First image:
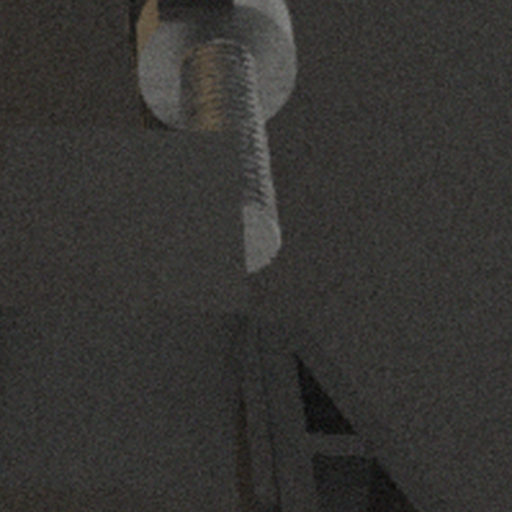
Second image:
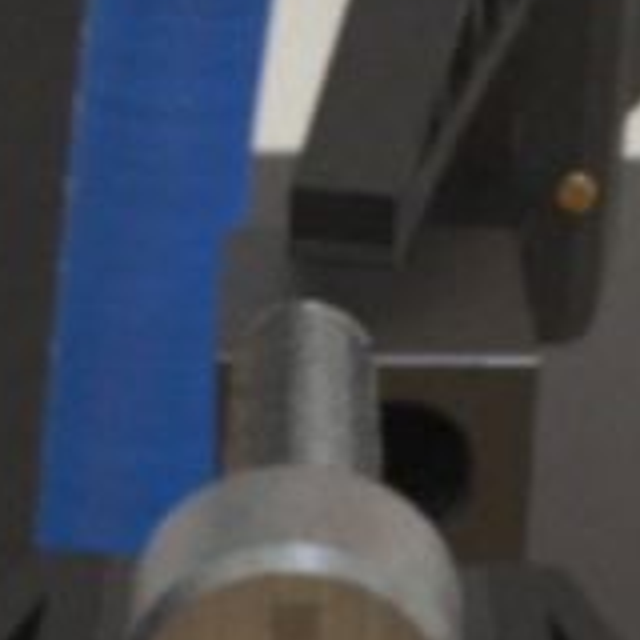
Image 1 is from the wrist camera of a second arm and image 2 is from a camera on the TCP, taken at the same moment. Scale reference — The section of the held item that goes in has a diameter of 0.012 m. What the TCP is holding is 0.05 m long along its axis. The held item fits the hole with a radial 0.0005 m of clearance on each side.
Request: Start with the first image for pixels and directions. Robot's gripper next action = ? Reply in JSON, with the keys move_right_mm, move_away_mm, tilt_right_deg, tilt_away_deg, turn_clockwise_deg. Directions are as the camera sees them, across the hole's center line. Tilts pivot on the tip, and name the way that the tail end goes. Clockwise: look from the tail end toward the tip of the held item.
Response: {"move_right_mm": -11.5, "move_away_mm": -9.0, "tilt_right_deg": 2, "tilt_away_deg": -1, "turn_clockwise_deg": 0}
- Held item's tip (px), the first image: [234, 243]
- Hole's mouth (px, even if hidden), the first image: [139, 208]
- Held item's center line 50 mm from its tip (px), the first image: [213, 30]
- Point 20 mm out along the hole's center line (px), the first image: [141, 110]
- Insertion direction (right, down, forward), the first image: [-0.03, 0.70, -0.72]
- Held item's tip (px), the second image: [304, 363]
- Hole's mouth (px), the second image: [395, 472]
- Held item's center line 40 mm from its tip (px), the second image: [295, 619]
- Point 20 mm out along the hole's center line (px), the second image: [404, 587]
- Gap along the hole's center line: 3.8 mm
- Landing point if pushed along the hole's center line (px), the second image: [304, 344]
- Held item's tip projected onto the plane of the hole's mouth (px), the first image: [235, 262]

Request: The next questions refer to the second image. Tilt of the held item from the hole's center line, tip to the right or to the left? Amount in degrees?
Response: Right, 1°

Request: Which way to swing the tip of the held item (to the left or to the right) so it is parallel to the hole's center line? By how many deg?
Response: Left, 1°

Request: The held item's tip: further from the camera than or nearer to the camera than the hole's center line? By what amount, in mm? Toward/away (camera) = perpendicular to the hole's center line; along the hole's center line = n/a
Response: Nearer, 12.6 mm

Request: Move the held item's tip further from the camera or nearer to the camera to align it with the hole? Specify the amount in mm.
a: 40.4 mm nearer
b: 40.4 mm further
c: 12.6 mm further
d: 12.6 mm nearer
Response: c
